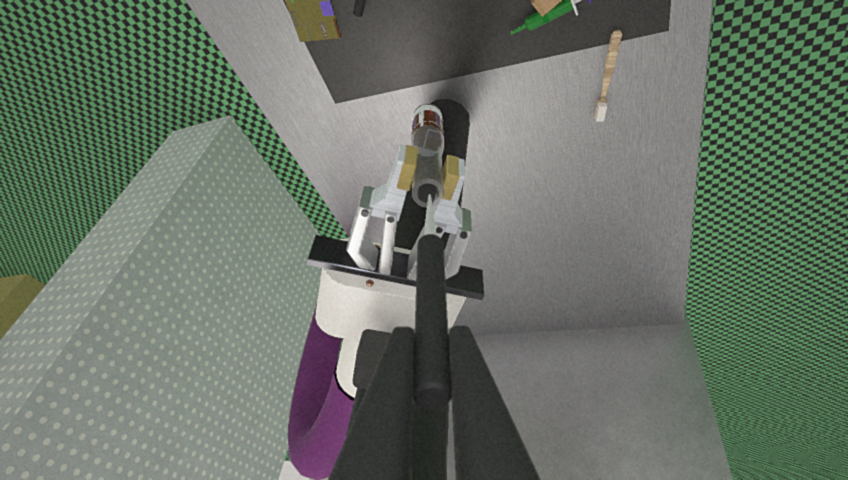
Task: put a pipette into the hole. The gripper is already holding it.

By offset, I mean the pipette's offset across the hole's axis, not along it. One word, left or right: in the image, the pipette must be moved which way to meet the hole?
left

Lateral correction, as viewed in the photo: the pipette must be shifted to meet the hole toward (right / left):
Left

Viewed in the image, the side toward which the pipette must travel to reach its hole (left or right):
Left

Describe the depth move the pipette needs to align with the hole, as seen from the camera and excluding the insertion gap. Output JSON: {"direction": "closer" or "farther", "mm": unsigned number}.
{"direction": "closer", "mm": 1.3}

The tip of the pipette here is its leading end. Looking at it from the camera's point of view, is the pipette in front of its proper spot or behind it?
behind

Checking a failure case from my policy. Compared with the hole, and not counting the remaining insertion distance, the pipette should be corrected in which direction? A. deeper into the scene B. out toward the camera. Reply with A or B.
B
